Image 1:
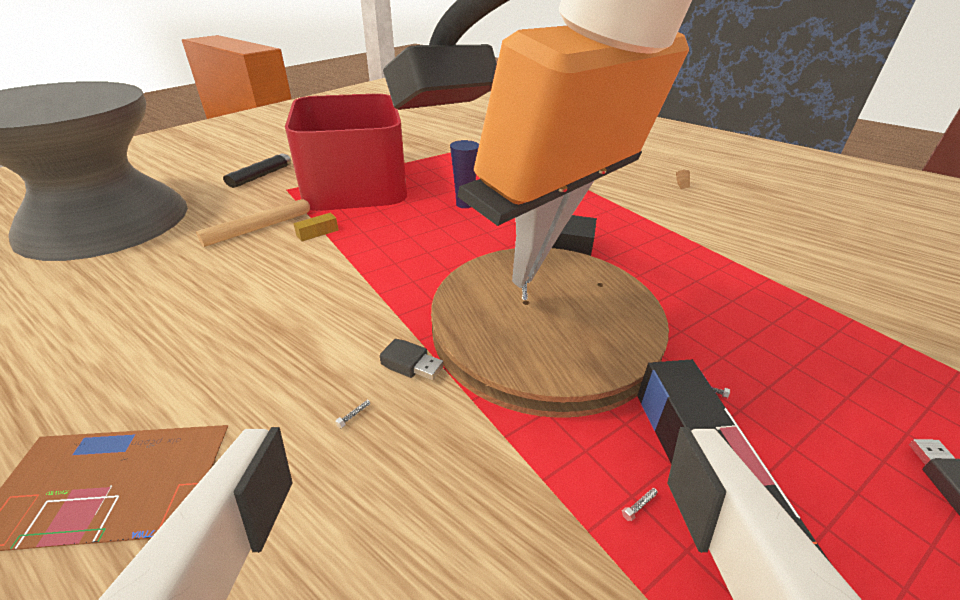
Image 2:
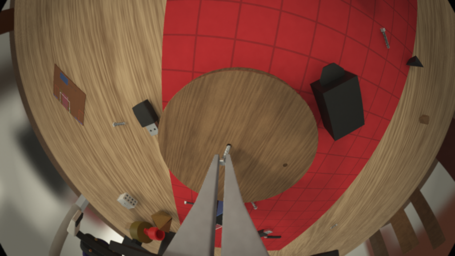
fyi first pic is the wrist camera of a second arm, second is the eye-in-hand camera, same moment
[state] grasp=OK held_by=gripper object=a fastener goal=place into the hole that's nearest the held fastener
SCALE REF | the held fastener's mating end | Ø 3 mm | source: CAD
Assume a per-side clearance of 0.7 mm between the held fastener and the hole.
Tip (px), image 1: (525, 298)
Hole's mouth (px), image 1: (526, 302)
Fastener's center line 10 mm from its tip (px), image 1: (524, 286)
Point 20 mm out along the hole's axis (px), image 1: (528, 275)
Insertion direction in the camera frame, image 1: [-0.02, 0.80, 0.61]
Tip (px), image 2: (228, 146)
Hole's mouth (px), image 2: (229, 145)
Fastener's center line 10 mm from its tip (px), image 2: (225, 154)
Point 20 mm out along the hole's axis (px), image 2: (226, 163)
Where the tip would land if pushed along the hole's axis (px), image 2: (229, 144)
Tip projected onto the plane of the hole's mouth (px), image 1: (524, 302)
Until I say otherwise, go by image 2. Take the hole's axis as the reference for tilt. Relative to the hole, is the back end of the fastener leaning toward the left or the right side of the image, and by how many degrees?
Toward the left side, 9 degrees
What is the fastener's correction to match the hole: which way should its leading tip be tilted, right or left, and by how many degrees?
Left, 9 degrees
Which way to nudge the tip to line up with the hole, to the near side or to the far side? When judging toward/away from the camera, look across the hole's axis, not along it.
Far side
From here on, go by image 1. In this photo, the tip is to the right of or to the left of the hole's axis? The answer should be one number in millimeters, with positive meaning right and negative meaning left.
-1
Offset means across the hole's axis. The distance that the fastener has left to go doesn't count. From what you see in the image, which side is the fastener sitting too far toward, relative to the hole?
The left
